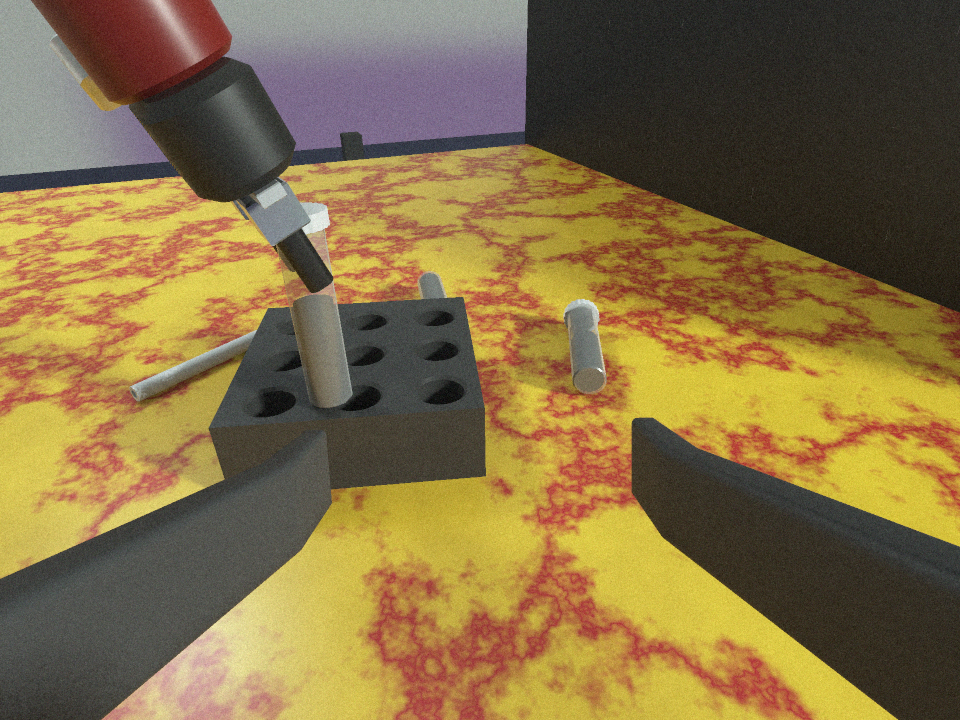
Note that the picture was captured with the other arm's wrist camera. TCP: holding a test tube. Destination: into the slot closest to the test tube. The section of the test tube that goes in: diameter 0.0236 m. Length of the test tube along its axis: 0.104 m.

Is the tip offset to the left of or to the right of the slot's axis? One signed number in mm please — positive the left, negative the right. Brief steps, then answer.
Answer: Tip at [331, 397], slot at [356, 395]
Gap along the axis ≈ 2.2 mm
Pushed straight in, it lands at [331, 400]
Its miss has a component of 25.5 px to the left
Scale that way ≈ 1.83 px/mm
Offset = 25.5 / 1.83 = 13.9 mm
Answer: +13.9

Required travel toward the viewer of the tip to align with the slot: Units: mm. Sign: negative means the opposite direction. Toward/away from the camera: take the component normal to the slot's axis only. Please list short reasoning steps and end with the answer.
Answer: Tip at [331, 397], slot at [356, 395]
Gap along the axis ≈ 2.2 mm
Pushed straight in, it lands at [331, 400]
Its miss has a component of 1.2 px toward the viewer
Scale that way ≈ 0.97 px/mm
Offset = 1.2 / 0.97 = 1.2 mm
Answer: -1.2

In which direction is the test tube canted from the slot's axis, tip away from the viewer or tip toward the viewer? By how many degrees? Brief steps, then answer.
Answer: Tip at [331, 397]
50 mm back along its center line: [315, 315]
If it were straight, that would be at [316, 316]
The difference has a component of 1.4 px away from the viewer
At about 0.82 px/mm, that's 1.4 / 0.82 = 1.7 mm
Its back end leans asin(1.7 / 50) = 2° that way, so its tip points toward the viewer
Answer: Toward, 2 deg

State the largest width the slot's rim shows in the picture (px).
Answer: 48 px

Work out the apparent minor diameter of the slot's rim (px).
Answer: 26 px

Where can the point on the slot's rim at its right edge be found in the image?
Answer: [380, 391]

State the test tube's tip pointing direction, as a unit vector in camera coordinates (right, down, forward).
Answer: [0.04, 0.88, 0.48]

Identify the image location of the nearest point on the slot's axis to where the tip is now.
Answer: [356, 391]

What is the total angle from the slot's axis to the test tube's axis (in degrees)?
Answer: 2 deg
